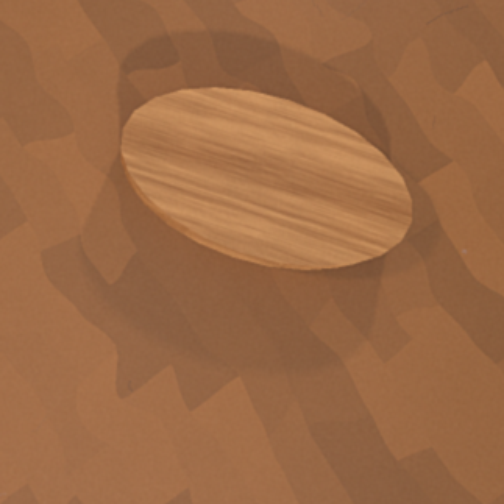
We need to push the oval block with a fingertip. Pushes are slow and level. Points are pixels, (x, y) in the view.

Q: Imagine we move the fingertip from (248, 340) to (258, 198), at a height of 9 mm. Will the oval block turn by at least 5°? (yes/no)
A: no
